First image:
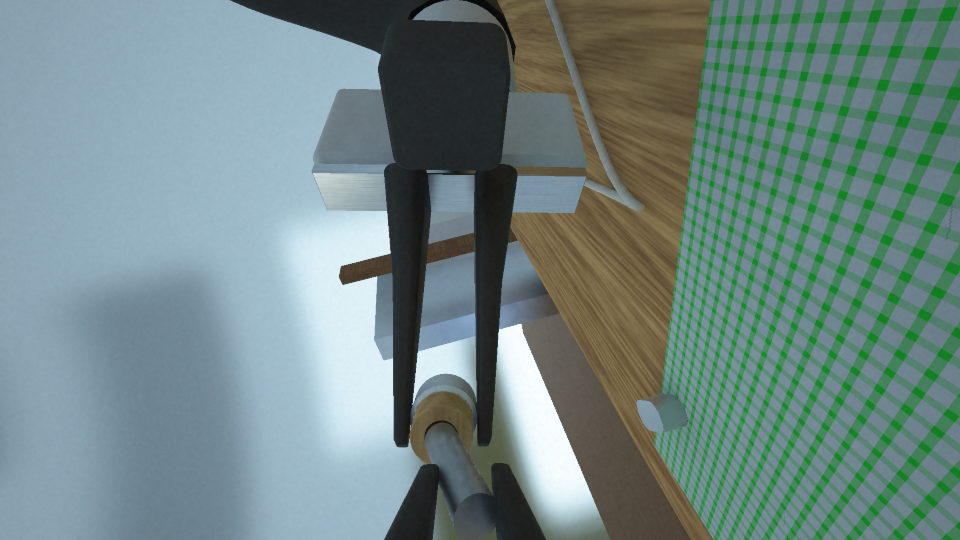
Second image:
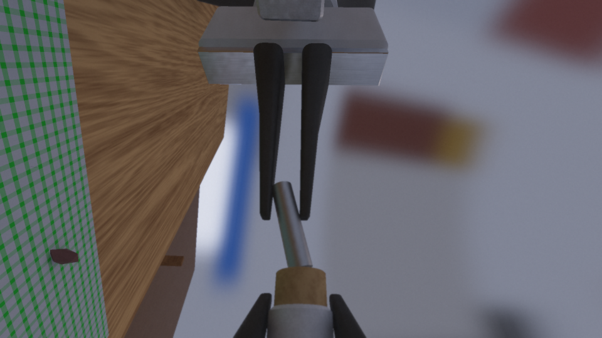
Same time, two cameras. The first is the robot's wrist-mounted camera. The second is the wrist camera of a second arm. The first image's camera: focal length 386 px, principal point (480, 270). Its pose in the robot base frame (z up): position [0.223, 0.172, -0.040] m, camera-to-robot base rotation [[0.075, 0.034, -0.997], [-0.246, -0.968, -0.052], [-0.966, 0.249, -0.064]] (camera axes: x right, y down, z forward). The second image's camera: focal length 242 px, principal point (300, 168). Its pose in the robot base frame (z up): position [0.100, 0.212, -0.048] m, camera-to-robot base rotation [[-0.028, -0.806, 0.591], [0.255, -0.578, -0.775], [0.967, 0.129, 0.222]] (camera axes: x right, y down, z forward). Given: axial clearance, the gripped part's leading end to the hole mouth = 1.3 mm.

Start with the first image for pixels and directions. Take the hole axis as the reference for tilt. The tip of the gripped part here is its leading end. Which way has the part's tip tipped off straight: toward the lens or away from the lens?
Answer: Away from the lens, by 5°.
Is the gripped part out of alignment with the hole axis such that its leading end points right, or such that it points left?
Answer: Left
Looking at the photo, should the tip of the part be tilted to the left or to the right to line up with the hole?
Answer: To the right.
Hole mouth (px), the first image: (441, 436)
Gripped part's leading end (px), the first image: (440, 438)
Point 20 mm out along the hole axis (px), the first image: (435, 480)
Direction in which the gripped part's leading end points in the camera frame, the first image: [-0.29, 0.00, 0.96]
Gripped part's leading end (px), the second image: (300, 269)
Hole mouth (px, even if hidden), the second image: (300, 273)
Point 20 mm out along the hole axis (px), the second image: (301, 219)
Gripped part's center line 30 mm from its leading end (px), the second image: (283, 195)
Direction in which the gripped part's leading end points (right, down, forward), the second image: [0.24, 0.80, -0.54]
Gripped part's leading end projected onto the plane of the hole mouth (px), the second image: (300, 273)
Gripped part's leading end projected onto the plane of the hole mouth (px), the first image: (441, 436)
